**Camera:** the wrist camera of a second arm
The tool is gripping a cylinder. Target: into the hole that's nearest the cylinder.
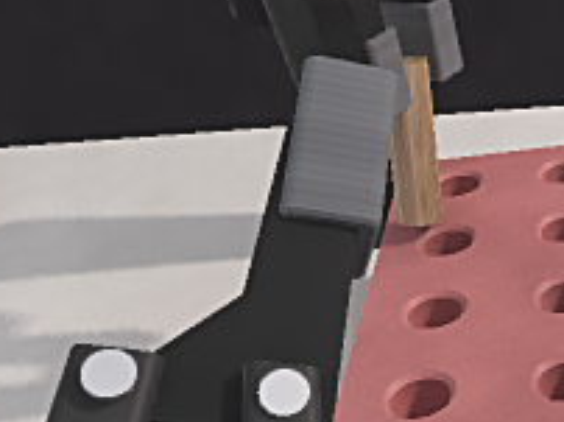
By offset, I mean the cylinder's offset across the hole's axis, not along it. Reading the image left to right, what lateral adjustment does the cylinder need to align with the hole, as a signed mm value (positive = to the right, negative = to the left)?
+5.2 mm
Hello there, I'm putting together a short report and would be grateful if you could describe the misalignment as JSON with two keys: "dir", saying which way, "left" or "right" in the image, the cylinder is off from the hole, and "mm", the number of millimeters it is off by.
{"dir": "left", "mm": 5.2}
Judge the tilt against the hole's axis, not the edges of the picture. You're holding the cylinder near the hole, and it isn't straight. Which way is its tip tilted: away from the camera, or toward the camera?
toward
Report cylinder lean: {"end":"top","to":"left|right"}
{"end":"top","to":"right"}
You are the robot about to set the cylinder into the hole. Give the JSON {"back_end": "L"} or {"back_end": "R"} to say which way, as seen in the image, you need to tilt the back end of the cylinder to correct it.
{"back_end": "L"}
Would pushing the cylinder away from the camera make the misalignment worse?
Yes
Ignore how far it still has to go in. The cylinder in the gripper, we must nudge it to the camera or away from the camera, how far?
To the camera, 6.7 mm.
